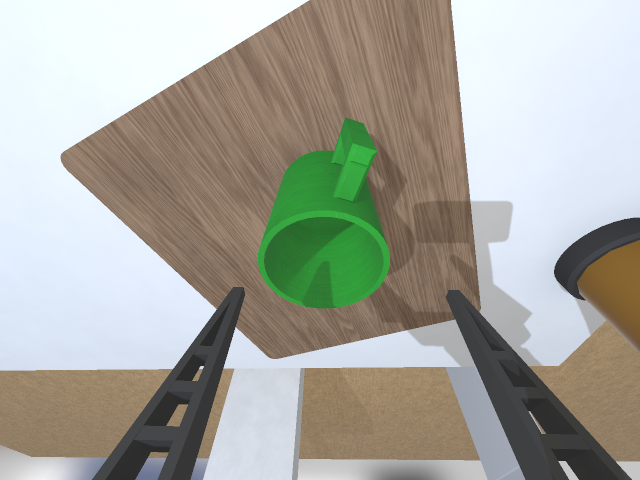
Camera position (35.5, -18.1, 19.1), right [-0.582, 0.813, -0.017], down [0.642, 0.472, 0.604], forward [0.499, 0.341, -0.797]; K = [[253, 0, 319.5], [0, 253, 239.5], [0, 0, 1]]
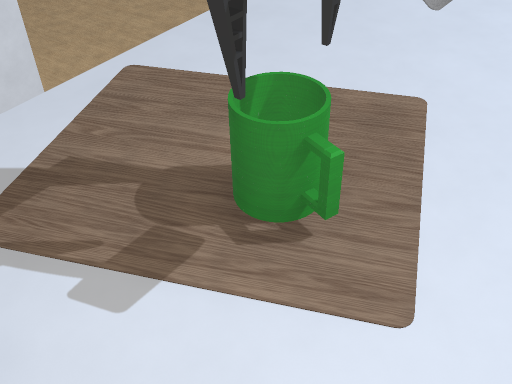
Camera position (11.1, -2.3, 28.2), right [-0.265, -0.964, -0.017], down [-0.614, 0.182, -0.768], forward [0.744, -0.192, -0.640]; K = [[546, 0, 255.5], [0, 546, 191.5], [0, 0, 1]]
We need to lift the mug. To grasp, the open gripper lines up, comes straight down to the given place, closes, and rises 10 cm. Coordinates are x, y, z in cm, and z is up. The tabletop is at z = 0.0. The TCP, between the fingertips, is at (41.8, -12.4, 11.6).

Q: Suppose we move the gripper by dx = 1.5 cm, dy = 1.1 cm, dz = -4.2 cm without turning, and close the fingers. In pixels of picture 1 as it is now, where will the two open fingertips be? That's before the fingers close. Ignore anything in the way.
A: (267, 258) and (410, 260)

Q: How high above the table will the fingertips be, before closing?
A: 7.4 cm

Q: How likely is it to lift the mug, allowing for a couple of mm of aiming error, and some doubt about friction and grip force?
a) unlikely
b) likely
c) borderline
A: c

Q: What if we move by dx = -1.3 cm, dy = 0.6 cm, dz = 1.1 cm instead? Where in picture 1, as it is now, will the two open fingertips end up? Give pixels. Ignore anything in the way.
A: (265, 300) and (497, 303)

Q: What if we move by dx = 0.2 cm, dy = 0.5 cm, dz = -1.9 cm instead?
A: (261, 268) and (436, 271)

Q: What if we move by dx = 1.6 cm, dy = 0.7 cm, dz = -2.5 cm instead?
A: (254, 276) and (414, 279)

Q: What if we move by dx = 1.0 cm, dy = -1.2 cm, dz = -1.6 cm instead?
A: (221, 266) and (401, 269)
